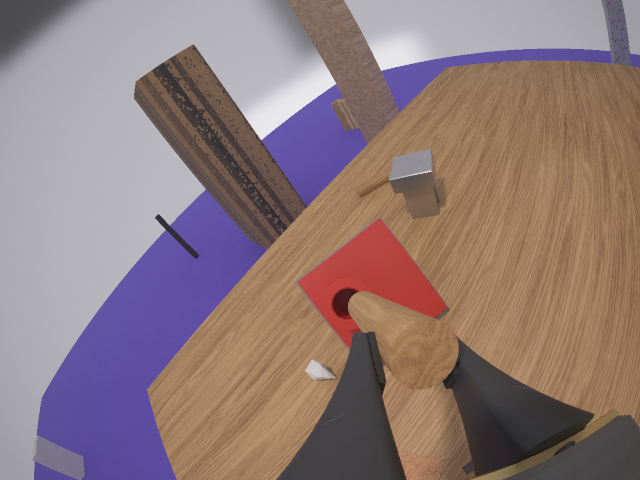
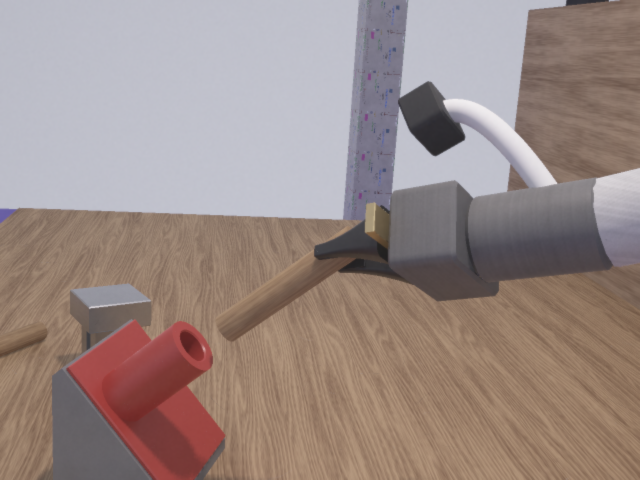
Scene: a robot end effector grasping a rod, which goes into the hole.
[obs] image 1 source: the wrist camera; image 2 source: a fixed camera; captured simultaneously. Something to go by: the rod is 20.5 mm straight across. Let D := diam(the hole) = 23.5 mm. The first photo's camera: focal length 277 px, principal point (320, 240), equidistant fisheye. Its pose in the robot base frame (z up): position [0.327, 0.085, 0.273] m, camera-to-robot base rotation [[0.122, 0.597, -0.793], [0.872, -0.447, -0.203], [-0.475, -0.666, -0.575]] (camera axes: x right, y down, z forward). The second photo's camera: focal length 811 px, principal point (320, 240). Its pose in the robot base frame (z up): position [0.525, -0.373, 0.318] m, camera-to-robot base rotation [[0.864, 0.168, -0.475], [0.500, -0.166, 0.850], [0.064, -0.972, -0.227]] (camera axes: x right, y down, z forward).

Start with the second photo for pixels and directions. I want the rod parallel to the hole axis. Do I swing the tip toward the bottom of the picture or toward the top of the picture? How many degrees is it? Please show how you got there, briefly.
Tip at (225, 328)
50 mm back along its center line: (282, 289)
If it were straight, that would be at (280, 288)
The difference has a component of 2.2 px toward the bottom of the picture
At about 1.51 px/mm, that's 2.2 / 1.51 = 1.5 mm
Its tail end leans asin(1.5 / 50) = 2° that way, so its tip points toward the top of the picture
Final answer: down, 2°
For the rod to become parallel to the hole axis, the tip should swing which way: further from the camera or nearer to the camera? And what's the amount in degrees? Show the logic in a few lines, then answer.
If it were straight, the rod would be seen about 64° from end-on
It's seen about 65° from end-on
Its tail end leans 65 - 64 = 1° further from the camera, so its tip points nearer to the camera
Final answer: further, 1°
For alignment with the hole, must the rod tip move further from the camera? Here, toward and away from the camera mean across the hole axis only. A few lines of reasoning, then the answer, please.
Tip at (225, 328), hole at (193, 345)
Gap along the axis ≈ 23.5 mm
Pushed straight in, it lands at (200, 347)
Its miss has a component of 5.0 px further from the camera
Scale that way ≈ 0.7 px/mm
Offset = 5.0 / 0.7 = 7.1 mm
Final answer: no
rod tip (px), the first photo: (363, 306)
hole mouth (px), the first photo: (348, 304)
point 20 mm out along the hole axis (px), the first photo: (350, 307)
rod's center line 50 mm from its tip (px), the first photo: (379, 319)
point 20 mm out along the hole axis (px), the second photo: (214, 329)
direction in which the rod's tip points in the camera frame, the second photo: [-0.79, 0.55, 0.27]
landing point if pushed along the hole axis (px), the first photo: (359, 303)
